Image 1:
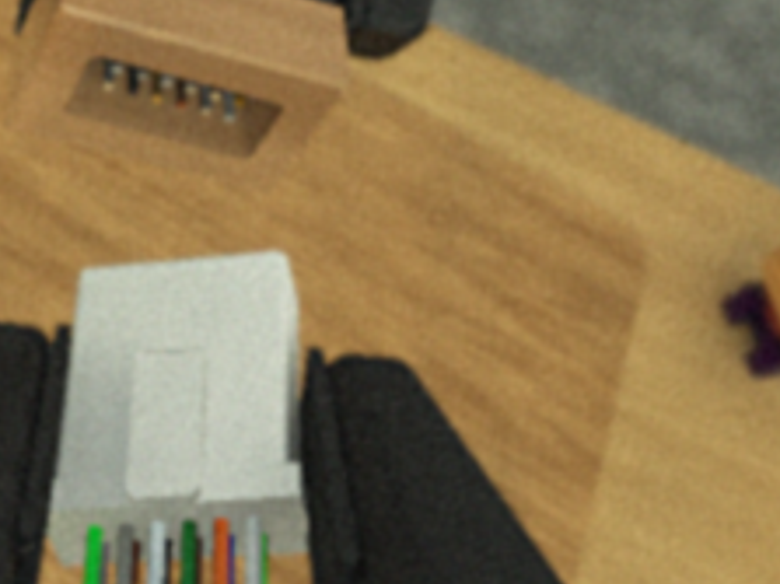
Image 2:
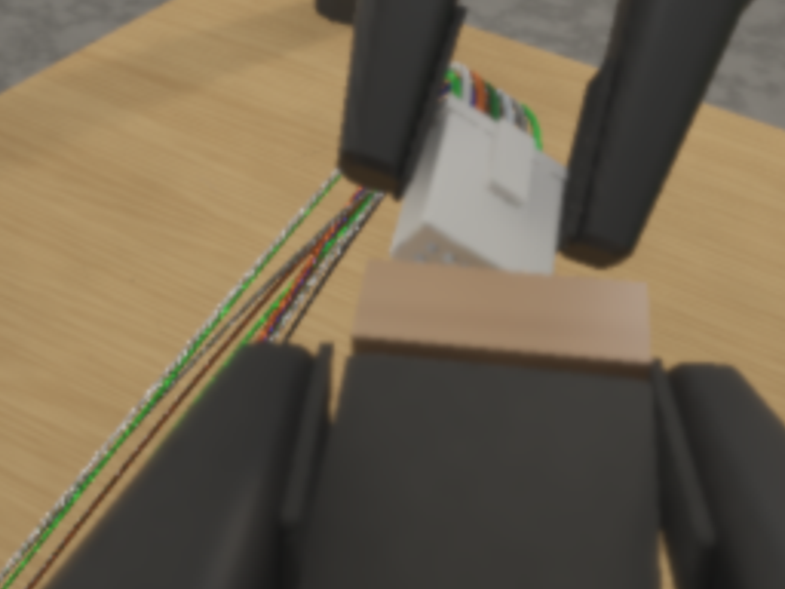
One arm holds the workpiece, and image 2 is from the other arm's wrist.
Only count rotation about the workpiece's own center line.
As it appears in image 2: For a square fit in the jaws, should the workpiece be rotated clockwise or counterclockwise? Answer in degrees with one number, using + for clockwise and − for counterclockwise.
-17
